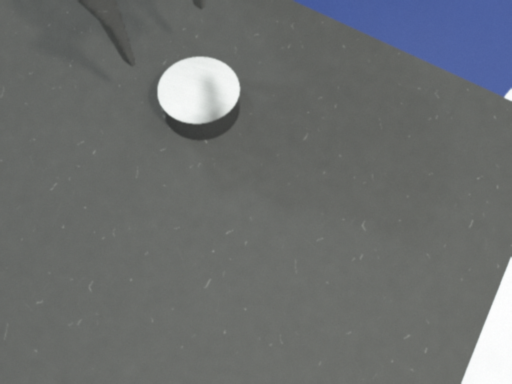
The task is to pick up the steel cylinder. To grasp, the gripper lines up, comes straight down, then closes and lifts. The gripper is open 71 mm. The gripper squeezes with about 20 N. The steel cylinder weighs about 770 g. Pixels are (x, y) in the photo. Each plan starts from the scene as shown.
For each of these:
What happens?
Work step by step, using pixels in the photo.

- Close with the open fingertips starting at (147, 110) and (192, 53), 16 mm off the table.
Way in: clear.
The fingers overlap it by 10 mm from their tips.
They only catch its edge, so the first finger pushes it aside.
Answer: A finger catches its edge, and pushes it aside.

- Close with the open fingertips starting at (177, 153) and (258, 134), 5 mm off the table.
Way in: clear.
Between the pads: nothing. They close 5 mm to the side of it.
Answer: The fingers miss it, and close on air.
